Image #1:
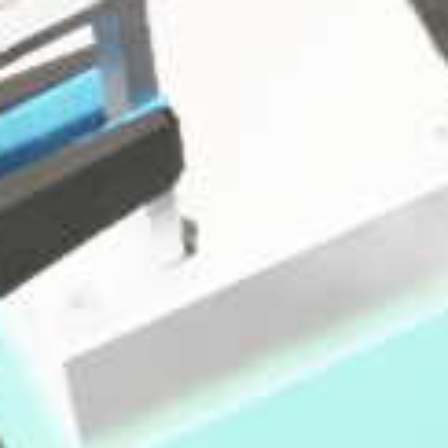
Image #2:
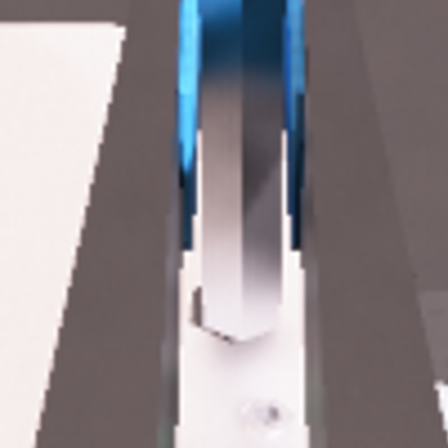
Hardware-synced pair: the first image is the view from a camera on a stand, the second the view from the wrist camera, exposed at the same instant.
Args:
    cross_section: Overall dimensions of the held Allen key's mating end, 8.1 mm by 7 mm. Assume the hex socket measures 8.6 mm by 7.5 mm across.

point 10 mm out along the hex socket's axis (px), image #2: (231, 225)
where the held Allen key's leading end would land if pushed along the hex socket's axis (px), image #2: (242, 323)
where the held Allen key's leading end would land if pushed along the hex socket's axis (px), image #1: (157, 249)
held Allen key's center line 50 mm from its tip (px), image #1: (126, 51)
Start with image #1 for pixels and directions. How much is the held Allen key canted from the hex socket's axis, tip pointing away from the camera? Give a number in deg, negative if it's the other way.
1.2
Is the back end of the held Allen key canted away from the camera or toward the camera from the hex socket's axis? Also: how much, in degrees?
toward, 1.2°
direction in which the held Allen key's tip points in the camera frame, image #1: [0.02, 0.46, 0.89]
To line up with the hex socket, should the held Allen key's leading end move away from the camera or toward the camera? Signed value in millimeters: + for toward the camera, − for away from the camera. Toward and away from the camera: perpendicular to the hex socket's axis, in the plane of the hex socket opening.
-1.4
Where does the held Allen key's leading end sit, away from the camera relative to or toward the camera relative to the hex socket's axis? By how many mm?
toward, 1.4 mm
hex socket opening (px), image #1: (168, 238)
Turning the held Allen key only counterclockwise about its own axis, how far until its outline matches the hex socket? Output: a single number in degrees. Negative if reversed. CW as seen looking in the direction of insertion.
-3.5
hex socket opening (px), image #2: (234, 307)
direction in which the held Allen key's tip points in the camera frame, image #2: [0.00, 0.81, 0.59]
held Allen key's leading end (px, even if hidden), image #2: (241, 313)
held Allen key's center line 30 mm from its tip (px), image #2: (241, 48)
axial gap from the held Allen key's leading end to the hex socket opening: 1.2 mm
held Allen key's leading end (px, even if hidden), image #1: (156, 245)
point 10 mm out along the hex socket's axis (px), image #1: (162, 200)
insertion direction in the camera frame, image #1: [0.03, 0.48, 0.88]
